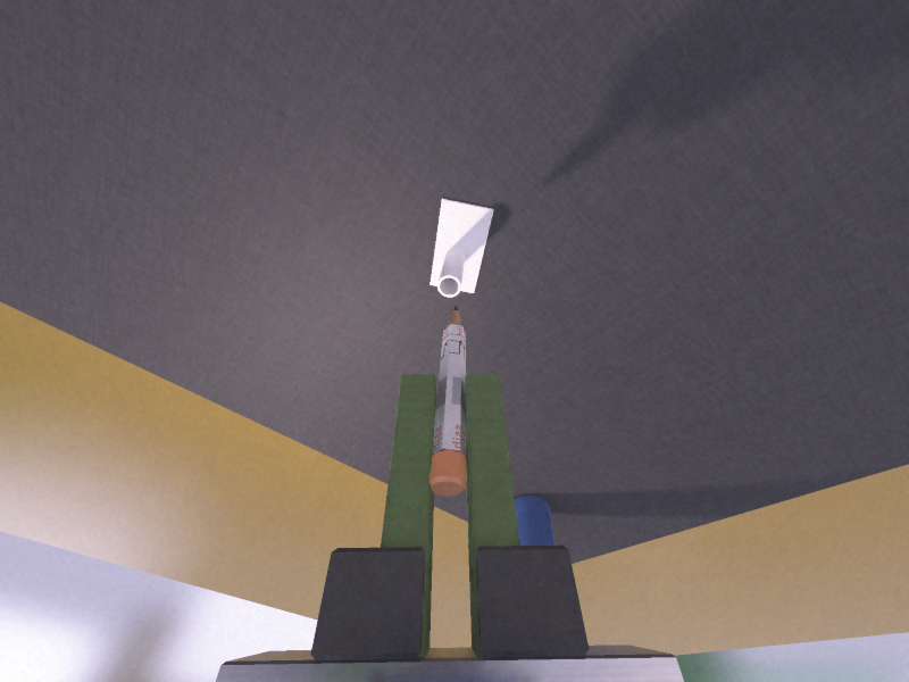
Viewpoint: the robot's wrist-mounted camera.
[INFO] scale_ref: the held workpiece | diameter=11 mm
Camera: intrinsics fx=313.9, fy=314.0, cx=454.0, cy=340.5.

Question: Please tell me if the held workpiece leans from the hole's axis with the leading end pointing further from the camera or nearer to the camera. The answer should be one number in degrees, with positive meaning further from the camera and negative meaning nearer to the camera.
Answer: -1
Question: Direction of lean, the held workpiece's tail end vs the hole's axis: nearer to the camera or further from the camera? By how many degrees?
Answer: 1 degree further
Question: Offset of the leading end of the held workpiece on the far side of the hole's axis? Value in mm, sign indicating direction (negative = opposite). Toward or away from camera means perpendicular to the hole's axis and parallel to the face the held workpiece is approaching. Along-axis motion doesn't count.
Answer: -1.0
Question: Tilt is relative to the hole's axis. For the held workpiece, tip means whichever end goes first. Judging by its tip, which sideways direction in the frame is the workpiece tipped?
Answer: Left
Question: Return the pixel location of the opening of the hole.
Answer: [449, 286]
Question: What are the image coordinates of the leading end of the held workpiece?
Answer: [456, 306]
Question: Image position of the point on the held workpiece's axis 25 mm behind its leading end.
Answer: [454, 335]
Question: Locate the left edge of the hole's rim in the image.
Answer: [439, 284]
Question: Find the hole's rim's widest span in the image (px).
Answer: 19
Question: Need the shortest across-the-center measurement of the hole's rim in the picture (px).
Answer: 17
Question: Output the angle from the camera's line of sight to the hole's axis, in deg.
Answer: 27
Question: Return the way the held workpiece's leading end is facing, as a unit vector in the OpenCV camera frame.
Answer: [0.03, -0.62, 0.79]
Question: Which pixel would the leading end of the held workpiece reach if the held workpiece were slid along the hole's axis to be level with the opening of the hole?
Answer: [459, 286]
